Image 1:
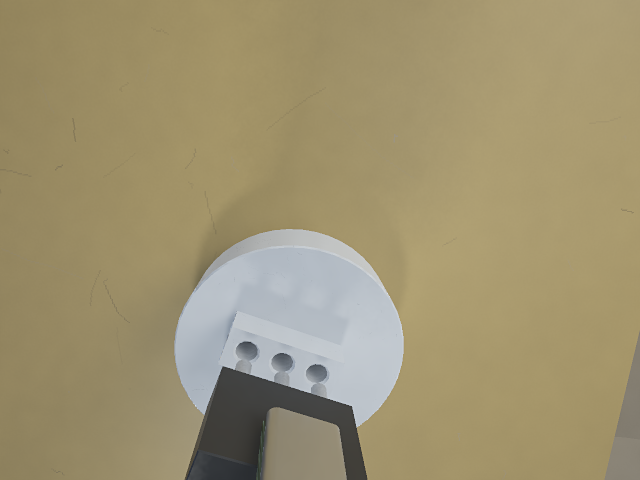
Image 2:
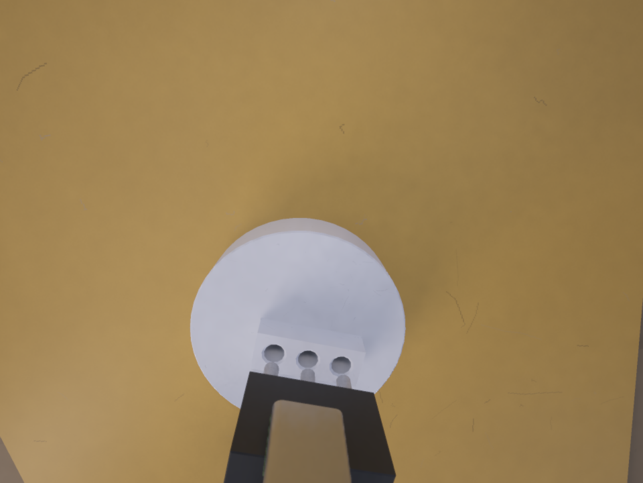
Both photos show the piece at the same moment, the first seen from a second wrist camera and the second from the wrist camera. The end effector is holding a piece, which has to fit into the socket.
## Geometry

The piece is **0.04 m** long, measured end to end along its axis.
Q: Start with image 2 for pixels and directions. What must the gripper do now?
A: It's lined up and straight, so guide it straight in.

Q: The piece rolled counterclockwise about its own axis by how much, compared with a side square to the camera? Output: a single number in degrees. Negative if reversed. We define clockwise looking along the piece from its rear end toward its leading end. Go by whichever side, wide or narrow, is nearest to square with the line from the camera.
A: -13
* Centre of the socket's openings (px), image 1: x=281, y=363
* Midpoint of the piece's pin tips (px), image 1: x=281, y=378
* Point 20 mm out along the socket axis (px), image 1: x=279, y=407
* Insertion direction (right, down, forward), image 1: [-0.04, -0.27, 0.96]
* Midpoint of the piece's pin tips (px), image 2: x=307, y=374
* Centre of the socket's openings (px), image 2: x=308, y=360
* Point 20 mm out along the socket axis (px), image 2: x=308, y=400
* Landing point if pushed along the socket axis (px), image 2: x=307, y=361
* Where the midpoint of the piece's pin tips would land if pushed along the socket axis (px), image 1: x=282, y=363

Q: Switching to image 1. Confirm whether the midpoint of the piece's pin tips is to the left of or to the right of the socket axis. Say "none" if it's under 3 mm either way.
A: none
